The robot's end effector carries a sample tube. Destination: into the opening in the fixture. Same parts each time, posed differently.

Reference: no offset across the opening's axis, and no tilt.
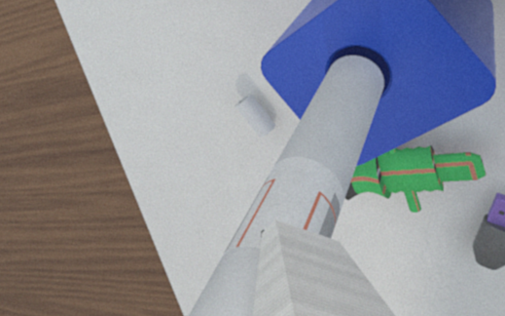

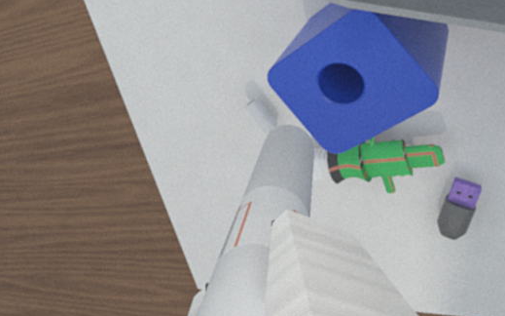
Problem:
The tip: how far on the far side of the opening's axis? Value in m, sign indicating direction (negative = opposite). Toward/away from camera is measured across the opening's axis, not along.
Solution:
-0.0009

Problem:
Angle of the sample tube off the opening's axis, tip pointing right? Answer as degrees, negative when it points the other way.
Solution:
-5.2
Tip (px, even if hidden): (289, 148)
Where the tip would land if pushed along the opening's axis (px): (328, 76)

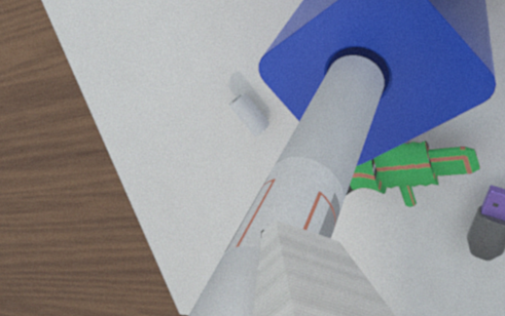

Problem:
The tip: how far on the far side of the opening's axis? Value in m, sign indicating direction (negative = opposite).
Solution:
0.0002

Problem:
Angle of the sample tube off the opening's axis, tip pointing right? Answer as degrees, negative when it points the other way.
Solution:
2.4
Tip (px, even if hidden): (355, 79)
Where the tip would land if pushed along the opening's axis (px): (356, 76)

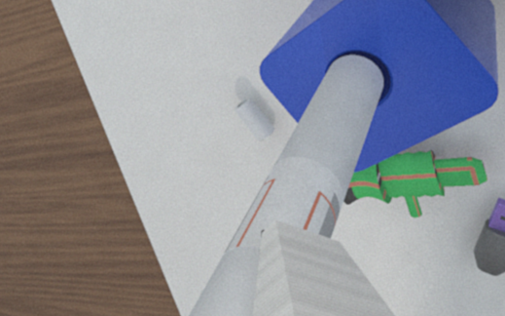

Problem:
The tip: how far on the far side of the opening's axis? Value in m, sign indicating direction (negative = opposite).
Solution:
-0.0002

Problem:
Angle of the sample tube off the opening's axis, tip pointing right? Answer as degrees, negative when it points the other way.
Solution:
-0.1
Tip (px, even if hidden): (355, 78)
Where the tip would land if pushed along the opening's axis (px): (355, 78)

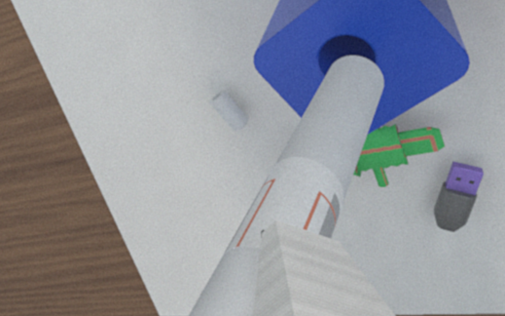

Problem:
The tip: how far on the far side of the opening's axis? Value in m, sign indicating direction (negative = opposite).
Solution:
-0.0022

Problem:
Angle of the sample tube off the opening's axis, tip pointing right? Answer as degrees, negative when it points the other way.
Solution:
9.3
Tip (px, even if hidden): (355, 79)
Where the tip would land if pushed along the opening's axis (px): (357, 56)

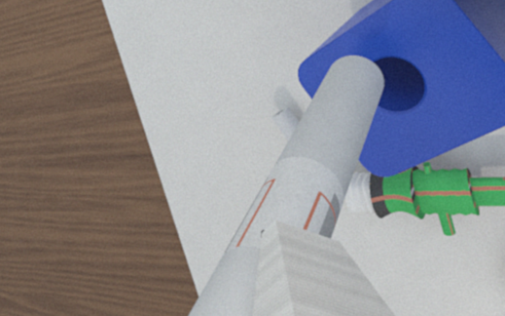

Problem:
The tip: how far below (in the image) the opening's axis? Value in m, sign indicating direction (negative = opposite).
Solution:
-0.0047

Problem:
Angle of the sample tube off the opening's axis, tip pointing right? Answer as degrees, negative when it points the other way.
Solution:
-5.4
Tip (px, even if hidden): (355, 79)
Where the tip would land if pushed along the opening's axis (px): (366, 65)
